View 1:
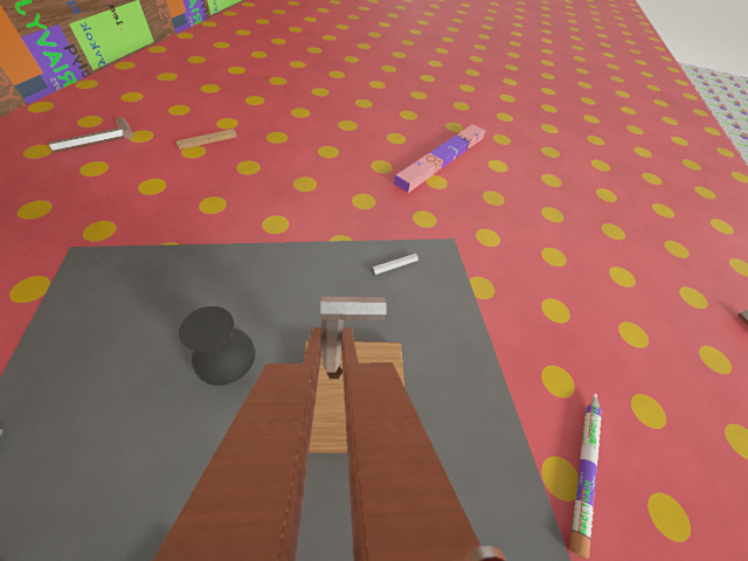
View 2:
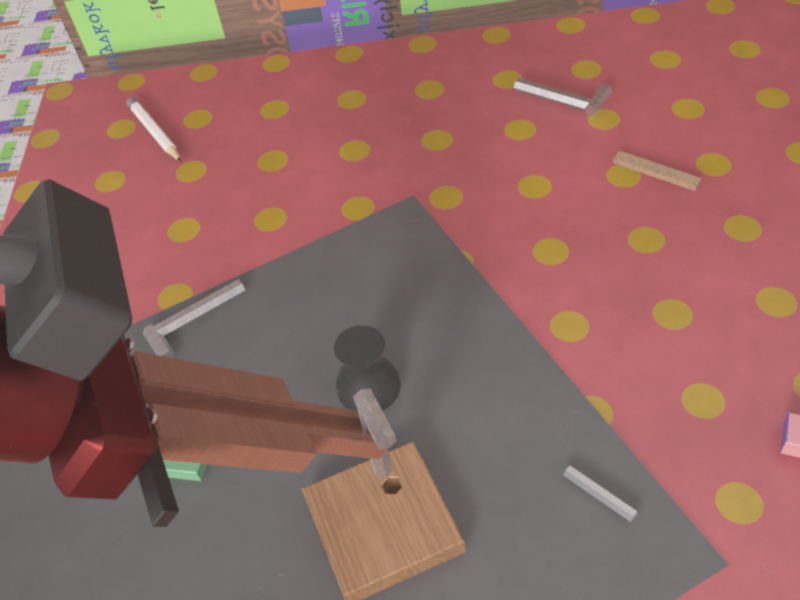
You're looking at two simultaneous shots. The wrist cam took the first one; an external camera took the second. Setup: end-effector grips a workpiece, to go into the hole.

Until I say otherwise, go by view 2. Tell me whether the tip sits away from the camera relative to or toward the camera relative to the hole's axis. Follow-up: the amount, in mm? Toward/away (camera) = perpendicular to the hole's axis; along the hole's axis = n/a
away, 1.3 mm
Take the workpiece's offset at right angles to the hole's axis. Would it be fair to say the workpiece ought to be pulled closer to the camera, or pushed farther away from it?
pulled
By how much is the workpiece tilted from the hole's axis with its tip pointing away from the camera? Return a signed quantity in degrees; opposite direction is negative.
0.7
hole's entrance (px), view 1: [334, 370]
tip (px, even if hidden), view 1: [331, 365]
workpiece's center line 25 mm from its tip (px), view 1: [331, 346]
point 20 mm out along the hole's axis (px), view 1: [334, 357]
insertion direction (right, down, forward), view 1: [-0.10, 0.59, 0.80]
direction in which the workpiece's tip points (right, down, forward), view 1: [-0.12, 0.59, 0.80]
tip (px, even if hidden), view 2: [383, 470]
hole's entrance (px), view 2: [392, 485]
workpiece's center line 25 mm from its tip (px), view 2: [376, 445]
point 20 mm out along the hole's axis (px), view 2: [387, 465]
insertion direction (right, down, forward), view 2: [0.10, 0.63, 0.77]
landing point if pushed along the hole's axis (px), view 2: [386, 484]
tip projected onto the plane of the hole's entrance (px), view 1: [331, 374]
